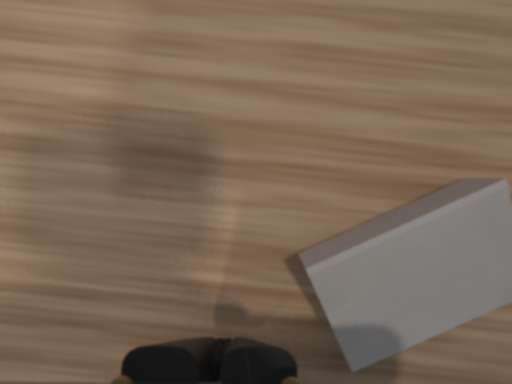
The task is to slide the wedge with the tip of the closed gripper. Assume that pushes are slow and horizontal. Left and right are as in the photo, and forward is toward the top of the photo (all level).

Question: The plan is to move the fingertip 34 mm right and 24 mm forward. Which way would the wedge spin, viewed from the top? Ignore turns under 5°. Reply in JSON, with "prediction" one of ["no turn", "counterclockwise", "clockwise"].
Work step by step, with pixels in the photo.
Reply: The push goes from (224, 346) to (335, 270).
In the photo, it goes mostly right.
The center of mass is at (409, 264).
The push's line passes above the center of mass.
Pushing right, above the center of mass, turns it clockwise.
Answer: {"prediction": "clockwise"}
